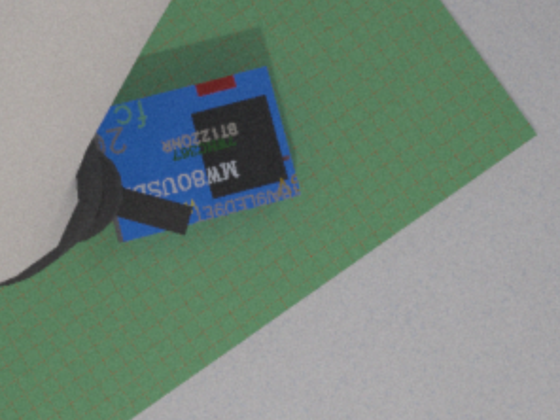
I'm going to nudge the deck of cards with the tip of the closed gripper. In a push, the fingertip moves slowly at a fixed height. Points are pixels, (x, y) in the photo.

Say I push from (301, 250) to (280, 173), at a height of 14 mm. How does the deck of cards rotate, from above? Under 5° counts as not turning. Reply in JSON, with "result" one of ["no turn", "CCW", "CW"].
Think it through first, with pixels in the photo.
In the photo, it goes mostly up.
The center of mass is at (193, 153).
The push's line passes right of the center of mass.
Pushing up, right of the center of mass, turns it counterclockwise.
Answer: {"result": "CCW"}
